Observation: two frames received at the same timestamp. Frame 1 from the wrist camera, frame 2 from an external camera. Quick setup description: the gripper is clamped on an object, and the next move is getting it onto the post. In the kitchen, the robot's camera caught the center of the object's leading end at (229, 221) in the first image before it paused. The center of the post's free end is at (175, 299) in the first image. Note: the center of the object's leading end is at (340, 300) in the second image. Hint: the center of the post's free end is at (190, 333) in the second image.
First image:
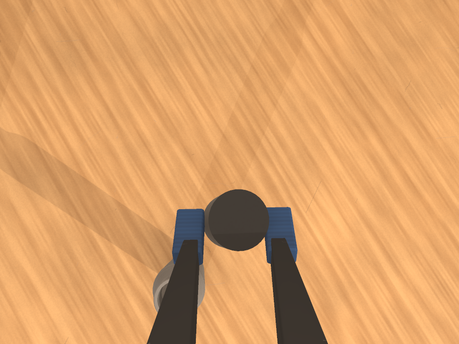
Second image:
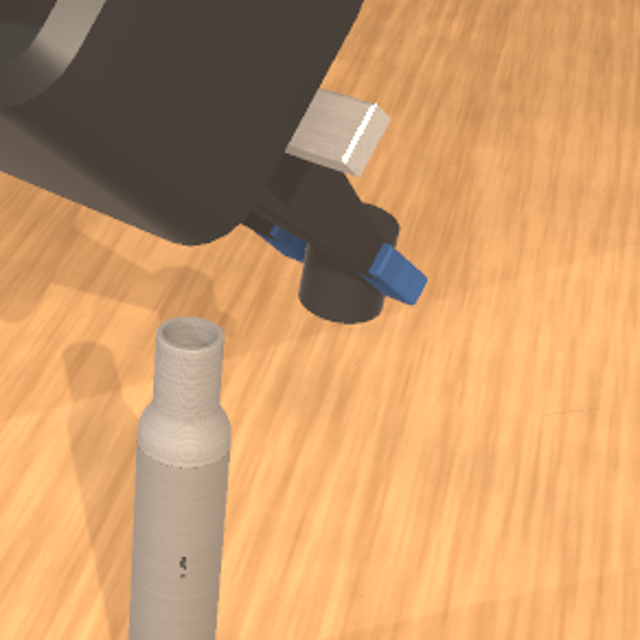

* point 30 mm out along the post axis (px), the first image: (168, 315)
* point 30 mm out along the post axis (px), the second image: (197, 216)
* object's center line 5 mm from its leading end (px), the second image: (343, 282)
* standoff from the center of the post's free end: 7.1 mm
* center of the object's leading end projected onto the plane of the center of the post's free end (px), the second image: (337, 327)
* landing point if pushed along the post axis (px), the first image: (227, 221)
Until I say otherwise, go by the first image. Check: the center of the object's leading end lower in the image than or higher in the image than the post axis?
higher
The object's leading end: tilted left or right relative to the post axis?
left
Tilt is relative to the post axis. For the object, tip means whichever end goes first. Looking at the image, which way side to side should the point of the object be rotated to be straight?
Right
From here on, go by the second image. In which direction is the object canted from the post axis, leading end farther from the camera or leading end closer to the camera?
farther
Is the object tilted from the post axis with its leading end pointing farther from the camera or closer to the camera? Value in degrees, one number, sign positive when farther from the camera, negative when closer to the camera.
4
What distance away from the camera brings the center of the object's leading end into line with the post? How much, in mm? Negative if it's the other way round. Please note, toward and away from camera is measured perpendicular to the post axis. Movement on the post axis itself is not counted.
-8.6
